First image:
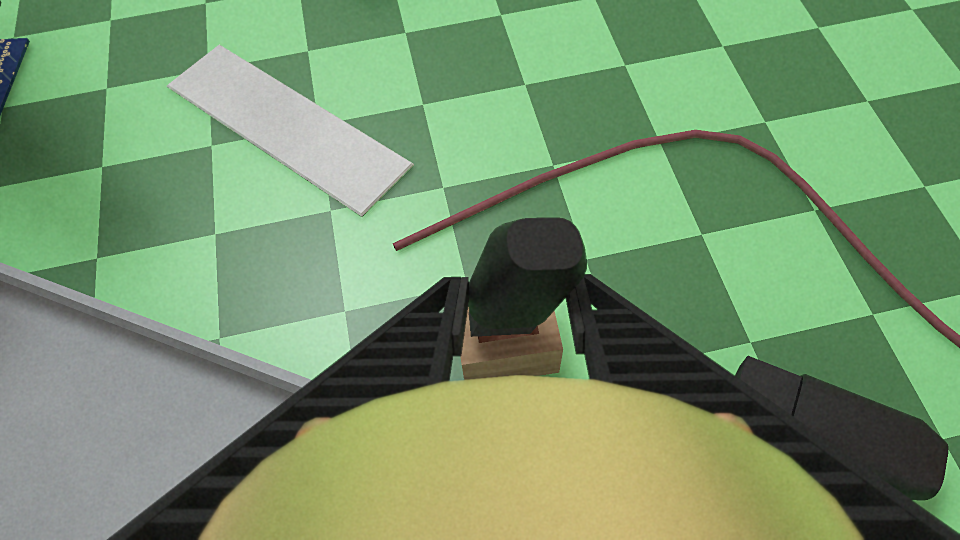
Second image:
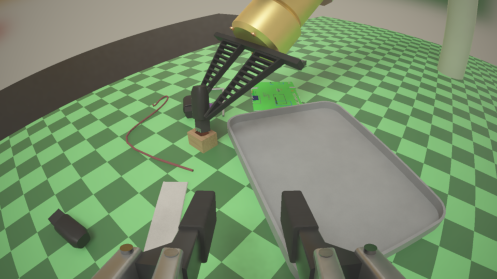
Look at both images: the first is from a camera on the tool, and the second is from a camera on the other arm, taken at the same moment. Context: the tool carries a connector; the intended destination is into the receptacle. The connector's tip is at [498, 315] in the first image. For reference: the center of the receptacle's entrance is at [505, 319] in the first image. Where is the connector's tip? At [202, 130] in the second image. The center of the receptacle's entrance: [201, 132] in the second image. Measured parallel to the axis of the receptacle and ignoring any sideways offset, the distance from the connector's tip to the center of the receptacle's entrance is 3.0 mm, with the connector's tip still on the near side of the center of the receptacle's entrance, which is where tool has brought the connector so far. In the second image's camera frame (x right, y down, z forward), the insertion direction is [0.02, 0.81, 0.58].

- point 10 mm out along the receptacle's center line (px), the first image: [505, 300]
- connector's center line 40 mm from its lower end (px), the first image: [538, 253]
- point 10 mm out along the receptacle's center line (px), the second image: [200, 124]
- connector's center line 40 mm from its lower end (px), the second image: [199, 91]
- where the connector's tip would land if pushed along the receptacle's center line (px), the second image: [202, 133]
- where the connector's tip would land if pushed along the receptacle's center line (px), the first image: [498, 320]
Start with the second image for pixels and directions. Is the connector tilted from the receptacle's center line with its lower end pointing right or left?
left
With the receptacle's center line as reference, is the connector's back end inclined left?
no
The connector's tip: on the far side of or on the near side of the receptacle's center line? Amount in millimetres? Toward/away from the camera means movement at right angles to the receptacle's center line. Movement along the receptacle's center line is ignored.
near side, 1.4 mm
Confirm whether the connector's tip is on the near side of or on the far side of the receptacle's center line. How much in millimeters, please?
near side, 1.4 mm
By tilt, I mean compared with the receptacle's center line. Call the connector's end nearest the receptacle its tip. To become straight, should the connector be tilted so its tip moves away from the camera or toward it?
It should be tilted so its tip moves away from the camera.
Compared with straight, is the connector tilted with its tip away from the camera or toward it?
It's tilted with its tip toward the camera.
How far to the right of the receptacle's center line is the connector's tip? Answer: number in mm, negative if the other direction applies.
1.0
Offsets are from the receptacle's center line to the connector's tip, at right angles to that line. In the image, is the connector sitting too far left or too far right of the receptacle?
Right
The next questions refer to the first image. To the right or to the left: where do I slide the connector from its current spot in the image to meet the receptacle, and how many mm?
To the right, 1.7 mm
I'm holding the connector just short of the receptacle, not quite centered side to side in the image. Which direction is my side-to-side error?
Leftward.
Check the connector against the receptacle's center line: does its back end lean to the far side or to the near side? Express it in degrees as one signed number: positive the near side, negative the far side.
9
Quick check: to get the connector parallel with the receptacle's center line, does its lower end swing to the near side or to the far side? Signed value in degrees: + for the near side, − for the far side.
9
